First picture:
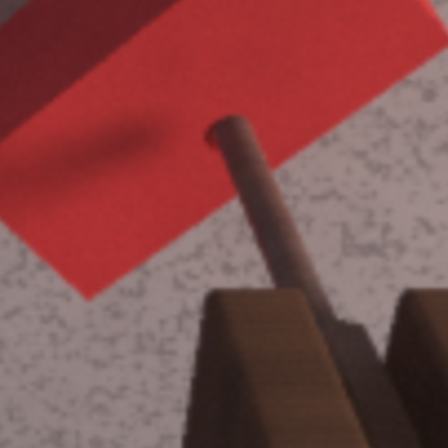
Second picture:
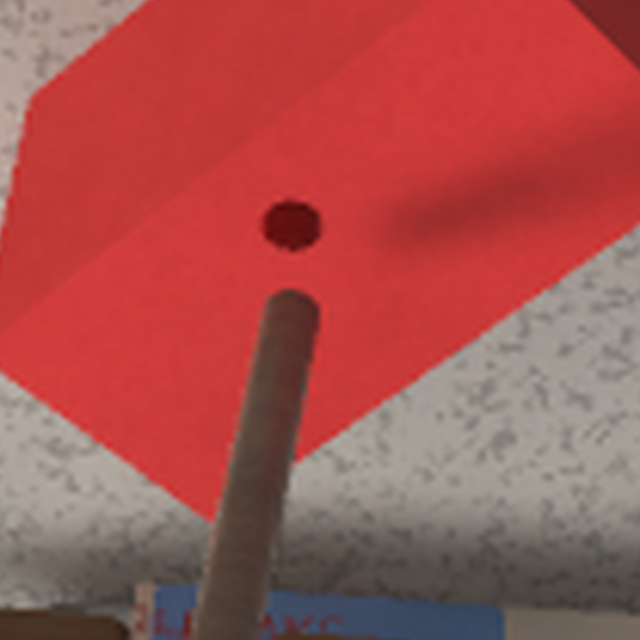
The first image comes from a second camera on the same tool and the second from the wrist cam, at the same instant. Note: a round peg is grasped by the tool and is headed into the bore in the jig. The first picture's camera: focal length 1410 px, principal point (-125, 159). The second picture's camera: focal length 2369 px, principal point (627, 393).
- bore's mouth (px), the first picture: (224, 136)
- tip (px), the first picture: (232, 131)
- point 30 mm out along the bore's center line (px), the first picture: (260, 279)
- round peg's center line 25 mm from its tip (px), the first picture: (285, 257)
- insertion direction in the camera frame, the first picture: [0.09, -0.50, 0.86]
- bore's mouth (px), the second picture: (292, 226)
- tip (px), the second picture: (292, 312)
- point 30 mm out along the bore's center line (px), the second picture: (274, 503)
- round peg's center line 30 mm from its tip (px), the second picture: (233, 595)
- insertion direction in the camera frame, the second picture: [-0.07, -0.66, 0.75]
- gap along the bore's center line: 5.6 mm
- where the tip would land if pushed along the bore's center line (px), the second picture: (294, 266)
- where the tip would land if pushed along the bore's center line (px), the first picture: (226, 108)
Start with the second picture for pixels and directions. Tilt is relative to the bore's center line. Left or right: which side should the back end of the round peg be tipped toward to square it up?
Right
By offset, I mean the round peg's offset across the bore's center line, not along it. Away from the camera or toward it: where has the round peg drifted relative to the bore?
Away from it
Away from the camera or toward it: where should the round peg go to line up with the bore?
Toward it
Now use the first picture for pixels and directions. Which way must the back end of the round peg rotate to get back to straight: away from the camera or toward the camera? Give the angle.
Toward the camera, 3.0°
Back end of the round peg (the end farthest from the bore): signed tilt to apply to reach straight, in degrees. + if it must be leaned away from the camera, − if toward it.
-3.0°
